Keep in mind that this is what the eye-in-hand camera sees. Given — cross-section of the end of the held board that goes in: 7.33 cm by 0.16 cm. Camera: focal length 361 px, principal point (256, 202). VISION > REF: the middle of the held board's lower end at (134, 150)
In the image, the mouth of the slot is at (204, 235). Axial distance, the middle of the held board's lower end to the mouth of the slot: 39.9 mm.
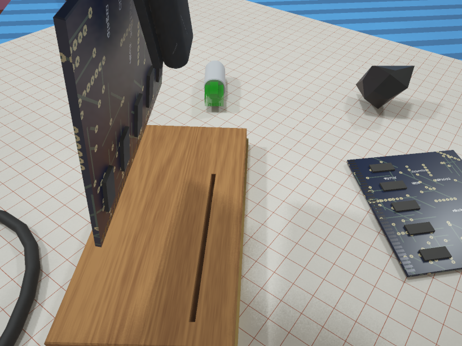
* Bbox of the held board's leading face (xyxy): [97, 85, 160, 242]
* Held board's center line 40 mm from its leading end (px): (134, 39)
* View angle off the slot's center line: 38°
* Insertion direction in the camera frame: [-0.03, 0.68, 0.73]
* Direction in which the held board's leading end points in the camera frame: [-0.26, 0.57, 0.78]
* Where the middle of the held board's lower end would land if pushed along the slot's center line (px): (155, 227)

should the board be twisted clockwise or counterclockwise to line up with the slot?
counterclockwise

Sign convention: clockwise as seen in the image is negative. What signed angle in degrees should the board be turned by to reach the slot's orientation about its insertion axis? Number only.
2

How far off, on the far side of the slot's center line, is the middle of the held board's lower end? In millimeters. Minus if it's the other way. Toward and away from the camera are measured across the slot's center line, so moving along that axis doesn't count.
9

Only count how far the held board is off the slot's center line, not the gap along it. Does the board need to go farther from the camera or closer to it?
Closer to the camera, by 9 mm.

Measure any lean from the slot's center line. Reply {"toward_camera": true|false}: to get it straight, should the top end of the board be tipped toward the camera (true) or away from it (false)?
{"toward_camera": false}

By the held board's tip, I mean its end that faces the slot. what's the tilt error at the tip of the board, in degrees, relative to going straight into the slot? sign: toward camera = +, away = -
-11°

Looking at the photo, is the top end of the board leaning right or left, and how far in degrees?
Right, 11°
